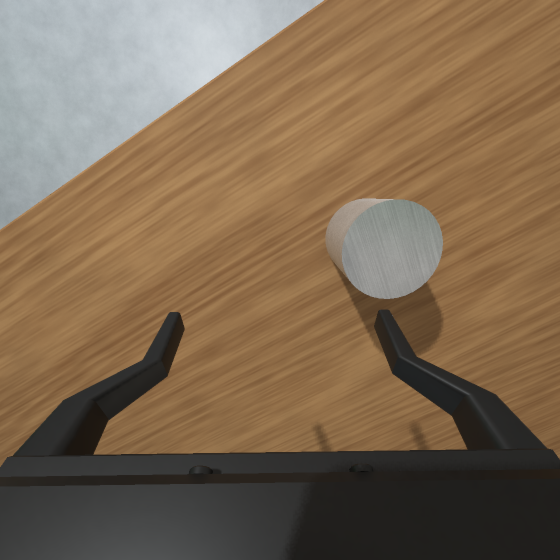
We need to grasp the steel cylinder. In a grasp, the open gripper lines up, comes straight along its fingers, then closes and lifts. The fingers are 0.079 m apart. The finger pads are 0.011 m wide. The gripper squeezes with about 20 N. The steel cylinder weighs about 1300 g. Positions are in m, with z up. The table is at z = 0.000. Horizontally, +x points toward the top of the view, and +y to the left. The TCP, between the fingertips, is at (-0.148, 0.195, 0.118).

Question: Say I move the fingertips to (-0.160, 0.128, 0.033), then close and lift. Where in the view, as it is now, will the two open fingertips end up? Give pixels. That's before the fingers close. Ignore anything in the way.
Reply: (317, 285) and (428, 284)

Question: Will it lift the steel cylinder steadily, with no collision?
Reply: No.

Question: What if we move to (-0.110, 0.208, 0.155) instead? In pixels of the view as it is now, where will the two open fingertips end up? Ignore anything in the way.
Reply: (64, 243) and (391, 240)

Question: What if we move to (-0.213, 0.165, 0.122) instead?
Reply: (259, 454) and (431, 451)
